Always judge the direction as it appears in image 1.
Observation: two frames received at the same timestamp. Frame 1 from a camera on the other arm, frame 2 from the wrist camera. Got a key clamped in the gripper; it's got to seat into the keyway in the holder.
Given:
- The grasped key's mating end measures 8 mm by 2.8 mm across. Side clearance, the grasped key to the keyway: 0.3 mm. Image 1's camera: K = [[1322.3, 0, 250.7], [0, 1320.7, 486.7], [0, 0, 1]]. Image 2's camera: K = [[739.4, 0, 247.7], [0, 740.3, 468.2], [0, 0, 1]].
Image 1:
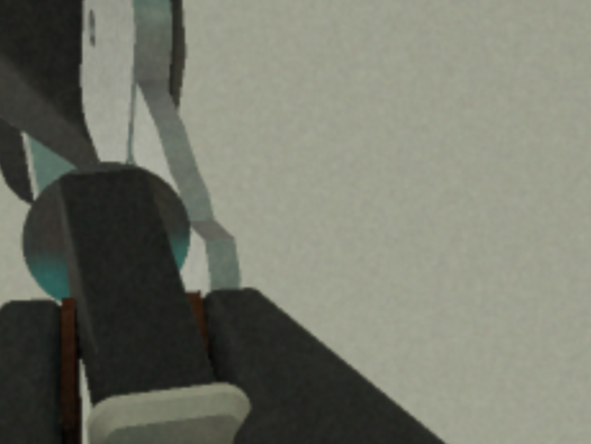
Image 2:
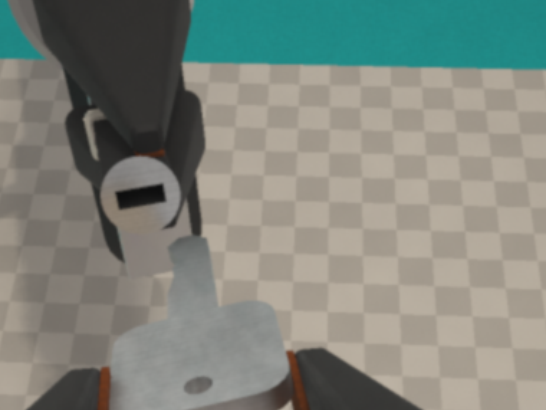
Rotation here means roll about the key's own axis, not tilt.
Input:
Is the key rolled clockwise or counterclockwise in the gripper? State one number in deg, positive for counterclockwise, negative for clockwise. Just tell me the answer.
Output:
-9.4
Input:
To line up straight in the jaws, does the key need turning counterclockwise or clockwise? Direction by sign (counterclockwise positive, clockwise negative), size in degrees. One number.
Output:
9.4
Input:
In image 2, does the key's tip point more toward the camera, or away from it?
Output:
Away
